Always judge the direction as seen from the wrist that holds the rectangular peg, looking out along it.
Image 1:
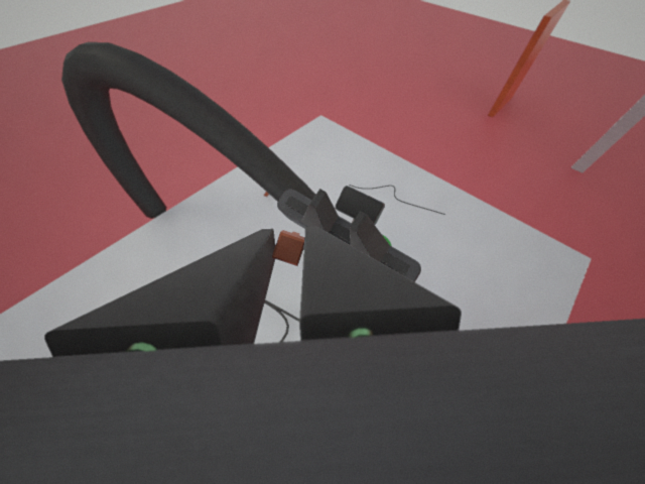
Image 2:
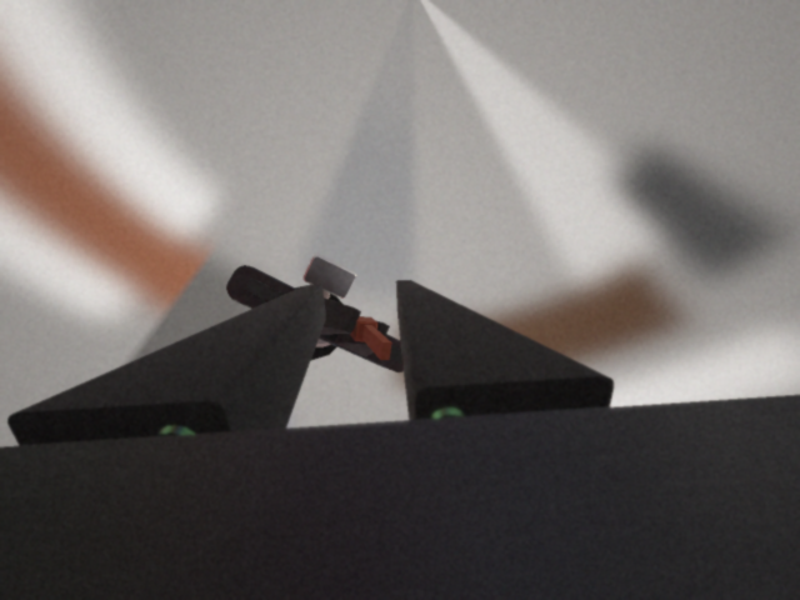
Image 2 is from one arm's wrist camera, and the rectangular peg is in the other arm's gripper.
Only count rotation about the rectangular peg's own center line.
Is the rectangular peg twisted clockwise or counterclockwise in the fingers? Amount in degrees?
22° clockwise
